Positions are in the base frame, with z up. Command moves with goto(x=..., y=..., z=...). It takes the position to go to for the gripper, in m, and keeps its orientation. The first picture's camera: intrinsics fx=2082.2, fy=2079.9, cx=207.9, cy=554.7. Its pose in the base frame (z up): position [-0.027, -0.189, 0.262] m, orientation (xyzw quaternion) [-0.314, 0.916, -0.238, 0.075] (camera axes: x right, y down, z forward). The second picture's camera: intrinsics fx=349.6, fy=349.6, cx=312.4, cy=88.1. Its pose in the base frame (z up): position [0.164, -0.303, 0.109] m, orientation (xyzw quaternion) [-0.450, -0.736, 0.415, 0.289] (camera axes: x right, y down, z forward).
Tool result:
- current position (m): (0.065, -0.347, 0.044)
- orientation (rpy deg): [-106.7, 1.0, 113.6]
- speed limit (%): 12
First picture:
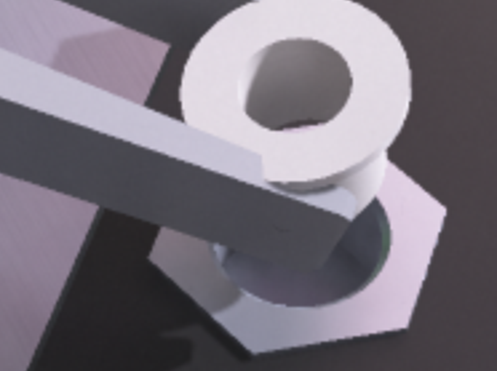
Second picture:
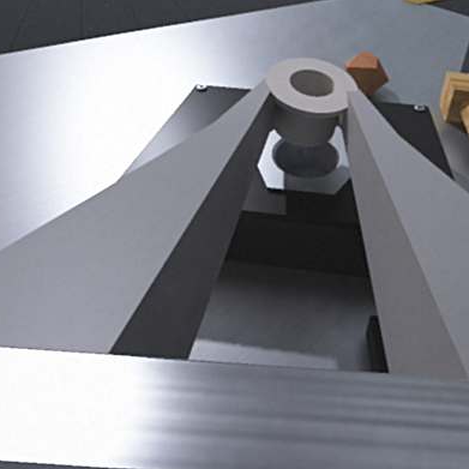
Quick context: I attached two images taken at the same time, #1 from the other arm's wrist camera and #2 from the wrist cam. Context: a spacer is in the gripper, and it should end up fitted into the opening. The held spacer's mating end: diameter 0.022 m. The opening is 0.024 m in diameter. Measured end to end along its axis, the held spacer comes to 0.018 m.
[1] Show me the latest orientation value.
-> [-106.7, 1.0, 113.6]
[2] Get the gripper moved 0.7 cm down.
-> goto(x=0.065, y=-0.347, z=0.037)
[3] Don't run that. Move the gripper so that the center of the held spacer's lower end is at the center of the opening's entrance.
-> goto(x=0.064, y=-0.345, z=0.031)
